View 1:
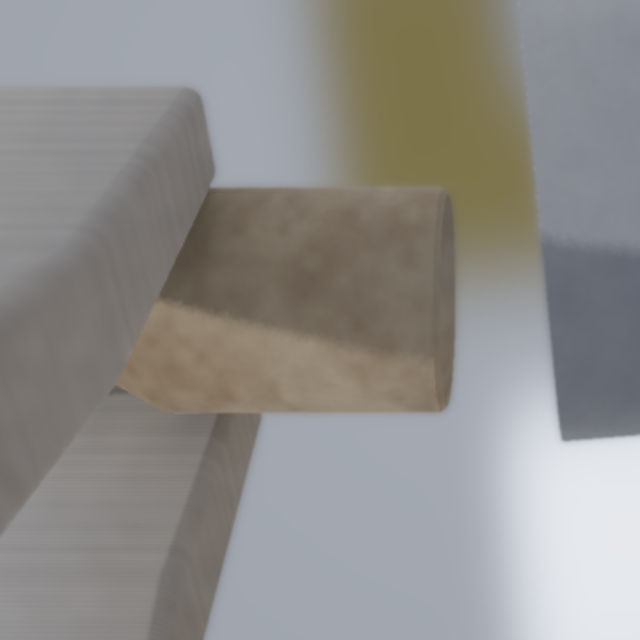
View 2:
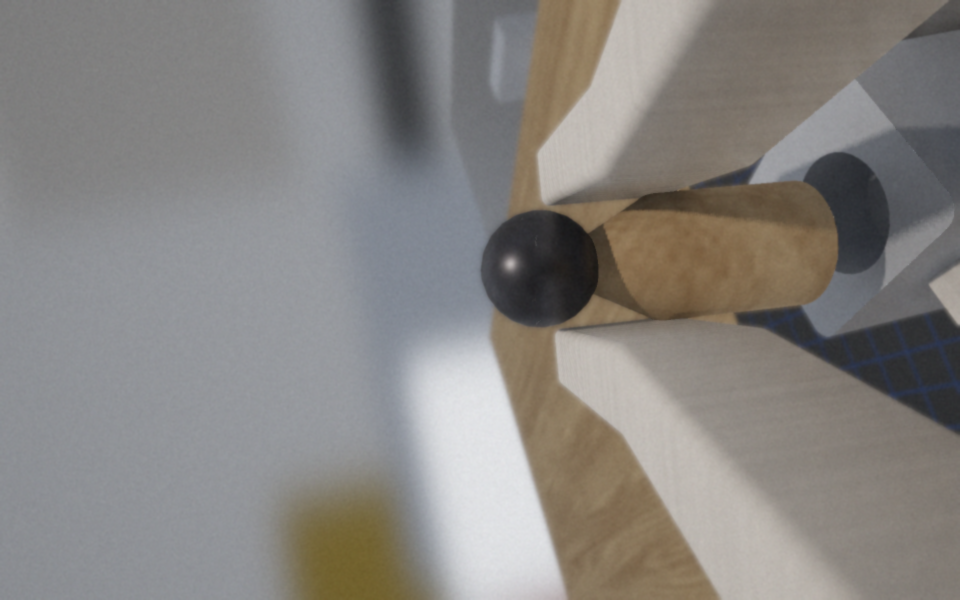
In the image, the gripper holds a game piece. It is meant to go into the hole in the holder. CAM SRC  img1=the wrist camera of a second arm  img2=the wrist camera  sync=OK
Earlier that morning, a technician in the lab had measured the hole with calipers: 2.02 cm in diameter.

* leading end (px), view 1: [448, 299]
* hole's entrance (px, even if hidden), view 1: [553, 252]
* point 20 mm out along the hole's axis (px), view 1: [328, 273]
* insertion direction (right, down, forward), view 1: [0.99, -0.09, -0.07]
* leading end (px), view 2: [796, 243]
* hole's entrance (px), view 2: [840, 214]
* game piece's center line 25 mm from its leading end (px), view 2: [647, 258]
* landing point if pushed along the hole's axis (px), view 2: [850, 231]
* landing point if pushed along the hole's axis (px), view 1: [557, 289]
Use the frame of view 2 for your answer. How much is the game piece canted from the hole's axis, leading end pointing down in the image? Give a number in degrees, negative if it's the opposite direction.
7
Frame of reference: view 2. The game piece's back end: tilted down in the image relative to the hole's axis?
no
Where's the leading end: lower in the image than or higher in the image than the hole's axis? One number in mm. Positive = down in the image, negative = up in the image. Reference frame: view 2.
3.0
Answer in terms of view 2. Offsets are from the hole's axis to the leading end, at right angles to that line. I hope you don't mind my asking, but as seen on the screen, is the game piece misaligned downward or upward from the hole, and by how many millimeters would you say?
Downward, 3.0 mm
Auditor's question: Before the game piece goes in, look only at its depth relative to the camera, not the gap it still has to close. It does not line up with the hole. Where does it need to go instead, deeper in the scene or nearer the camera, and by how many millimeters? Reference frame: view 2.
Deeper in the scene, 1.3 mm
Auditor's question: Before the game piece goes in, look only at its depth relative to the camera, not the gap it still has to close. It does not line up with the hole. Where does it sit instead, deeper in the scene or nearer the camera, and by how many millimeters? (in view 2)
Nearer the camera, 1.3 mm
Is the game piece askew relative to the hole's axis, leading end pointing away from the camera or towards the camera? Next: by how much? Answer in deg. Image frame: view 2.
0°
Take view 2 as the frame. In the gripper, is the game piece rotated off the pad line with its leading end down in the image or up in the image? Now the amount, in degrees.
0°
